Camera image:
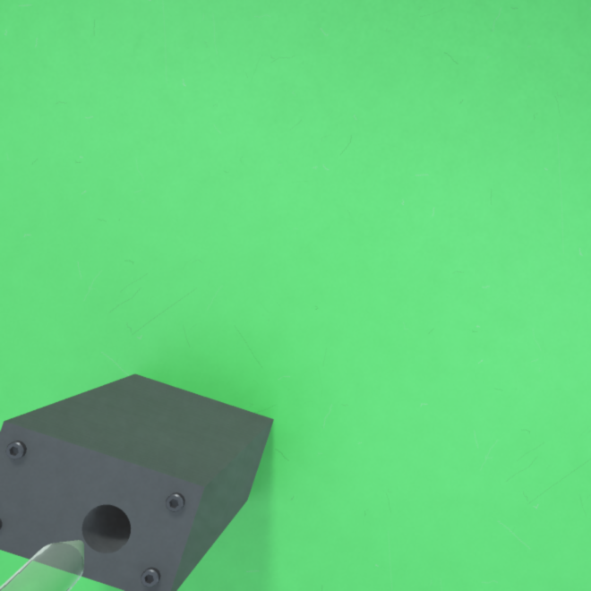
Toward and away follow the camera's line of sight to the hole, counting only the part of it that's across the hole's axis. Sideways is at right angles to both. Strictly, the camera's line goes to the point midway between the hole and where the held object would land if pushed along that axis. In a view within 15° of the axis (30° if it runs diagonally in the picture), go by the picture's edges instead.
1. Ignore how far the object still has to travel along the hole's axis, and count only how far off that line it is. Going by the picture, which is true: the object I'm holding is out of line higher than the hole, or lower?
higher
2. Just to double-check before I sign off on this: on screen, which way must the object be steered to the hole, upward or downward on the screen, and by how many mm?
Downward, 1.1 mm
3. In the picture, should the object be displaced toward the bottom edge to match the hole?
Yes
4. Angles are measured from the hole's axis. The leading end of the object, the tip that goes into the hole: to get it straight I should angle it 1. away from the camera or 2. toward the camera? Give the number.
2
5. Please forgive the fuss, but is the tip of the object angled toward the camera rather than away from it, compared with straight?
No
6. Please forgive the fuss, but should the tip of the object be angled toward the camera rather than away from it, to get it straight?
Yes
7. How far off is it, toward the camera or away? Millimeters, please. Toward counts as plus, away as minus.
+1.0 mm
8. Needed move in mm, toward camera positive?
-1.0 mm
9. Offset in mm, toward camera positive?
1.0 mm
